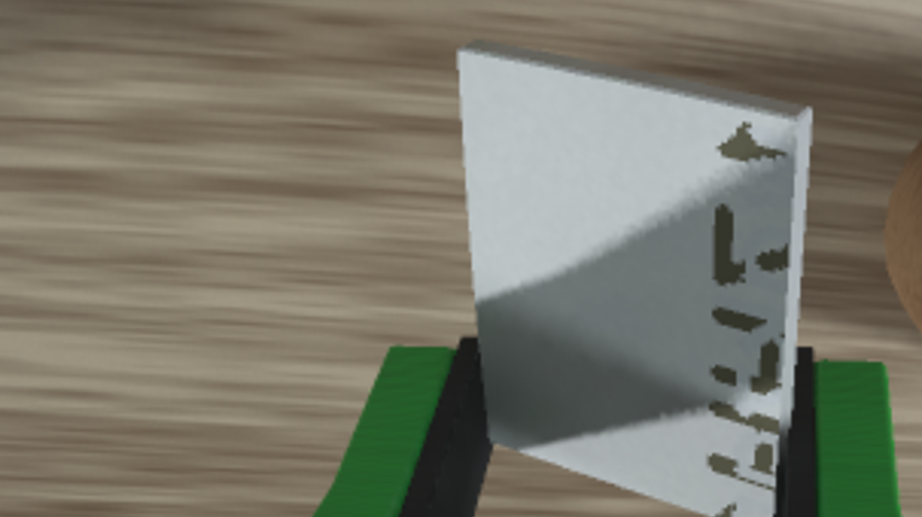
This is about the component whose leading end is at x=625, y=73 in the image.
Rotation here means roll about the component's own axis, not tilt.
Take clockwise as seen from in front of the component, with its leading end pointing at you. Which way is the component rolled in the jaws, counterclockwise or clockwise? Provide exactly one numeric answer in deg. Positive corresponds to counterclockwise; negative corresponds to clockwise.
-24
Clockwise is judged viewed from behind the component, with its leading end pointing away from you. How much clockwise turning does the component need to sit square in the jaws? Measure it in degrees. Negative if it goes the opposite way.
24
